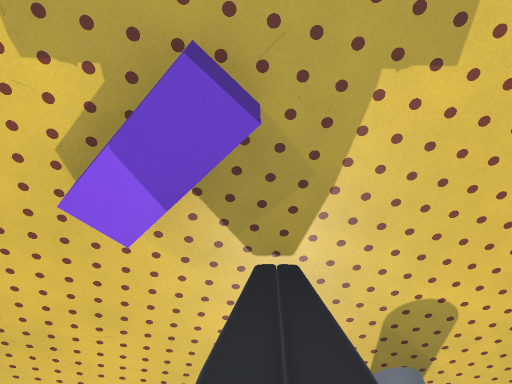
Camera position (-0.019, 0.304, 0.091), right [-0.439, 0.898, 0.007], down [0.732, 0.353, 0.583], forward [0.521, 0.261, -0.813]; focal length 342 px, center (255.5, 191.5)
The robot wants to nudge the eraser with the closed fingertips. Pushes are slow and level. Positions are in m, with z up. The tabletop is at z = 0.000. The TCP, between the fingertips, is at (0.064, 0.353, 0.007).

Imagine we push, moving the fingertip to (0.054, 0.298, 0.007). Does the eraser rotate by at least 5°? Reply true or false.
true

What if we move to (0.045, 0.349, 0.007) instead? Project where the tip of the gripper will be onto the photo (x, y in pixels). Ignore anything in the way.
(291, 234)

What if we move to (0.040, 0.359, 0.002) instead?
(322, 223)
